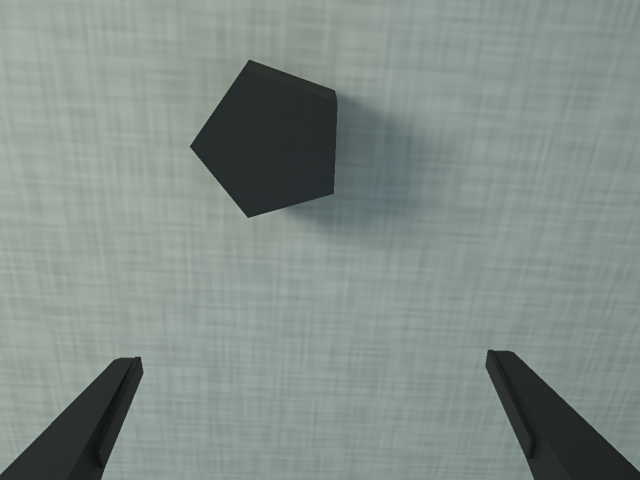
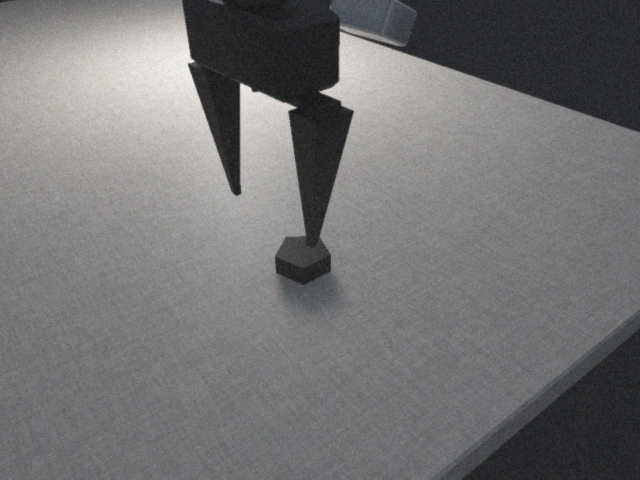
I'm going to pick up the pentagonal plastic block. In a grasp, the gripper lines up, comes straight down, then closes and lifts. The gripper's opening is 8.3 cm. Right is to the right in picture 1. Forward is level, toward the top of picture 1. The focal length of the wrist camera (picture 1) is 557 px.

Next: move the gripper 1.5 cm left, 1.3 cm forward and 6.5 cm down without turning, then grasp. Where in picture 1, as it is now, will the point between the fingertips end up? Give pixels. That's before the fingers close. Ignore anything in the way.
(267, 206)

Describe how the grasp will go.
A finger catches its edge, and pushes it aside.

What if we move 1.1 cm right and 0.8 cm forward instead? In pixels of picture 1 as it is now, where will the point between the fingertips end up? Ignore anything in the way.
(363, 334)

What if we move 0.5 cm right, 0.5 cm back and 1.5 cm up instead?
(337, 423)

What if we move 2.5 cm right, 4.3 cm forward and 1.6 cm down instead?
(420, 170)

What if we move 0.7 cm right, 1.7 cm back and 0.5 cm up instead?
(345, 430)

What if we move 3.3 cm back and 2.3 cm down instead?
(314, 400)

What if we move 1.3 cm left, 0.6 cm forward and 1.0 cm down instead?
(263, 316)

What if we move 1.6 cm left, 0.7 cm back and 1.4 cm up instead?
(246, 424)
